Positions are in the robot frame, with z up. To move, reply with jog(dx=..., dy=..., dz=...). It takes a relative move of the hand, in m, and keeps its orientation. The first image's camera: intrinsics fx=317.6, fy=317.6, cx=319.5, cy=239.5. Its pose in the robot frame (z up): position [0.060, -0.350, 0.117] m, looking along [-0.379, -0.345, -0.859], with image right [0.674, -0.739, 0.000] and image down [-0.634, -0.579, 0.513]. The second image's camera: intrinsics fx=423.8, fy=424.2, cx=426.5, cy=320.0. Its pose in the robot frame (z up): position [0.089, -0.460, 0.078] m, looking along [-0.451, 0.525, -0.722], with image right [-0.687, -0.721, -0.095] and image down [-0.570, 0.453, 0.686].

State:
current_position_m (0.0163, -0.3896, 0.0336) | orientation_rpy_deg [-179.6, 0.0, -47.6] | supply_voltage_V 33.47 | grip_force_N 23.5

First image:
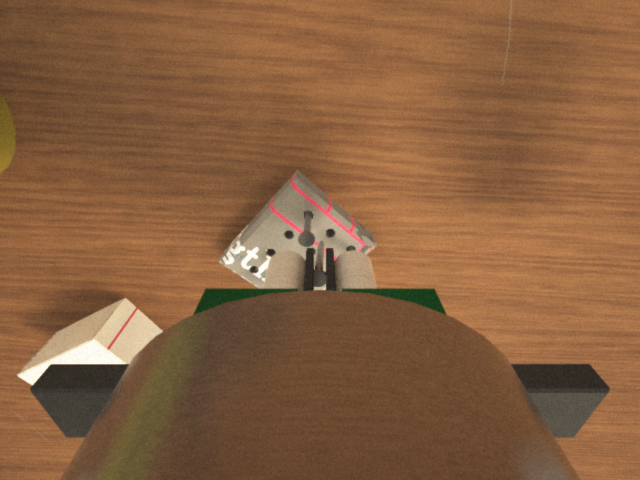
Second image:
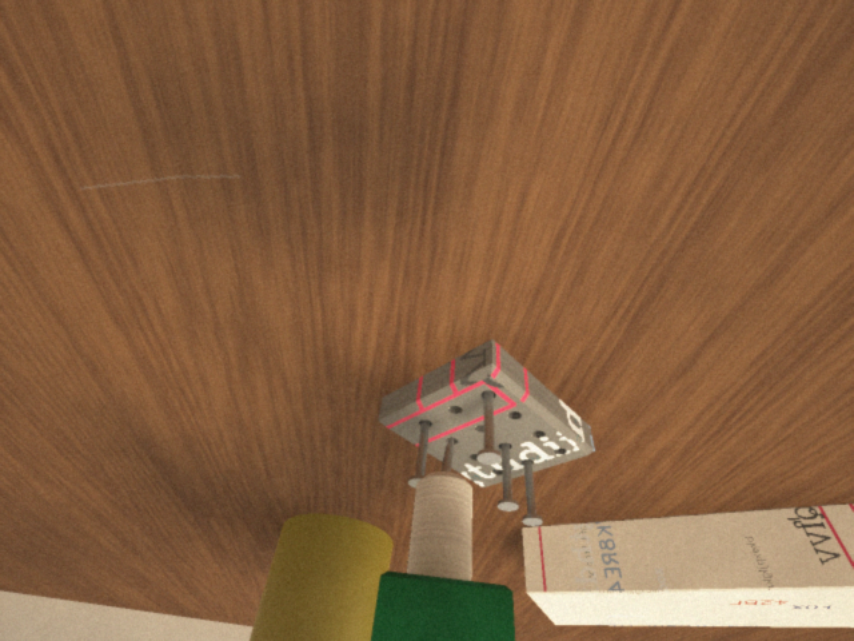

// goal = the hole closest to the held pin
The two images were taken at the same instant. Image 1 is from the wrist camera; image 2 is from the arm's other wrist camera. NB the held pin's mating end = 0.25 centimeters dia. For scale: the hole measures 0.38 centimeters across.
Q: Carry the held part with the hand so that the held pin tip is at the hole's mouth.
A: jog(dx=0.0021, dy=-0.0027, dz=-0.0061)
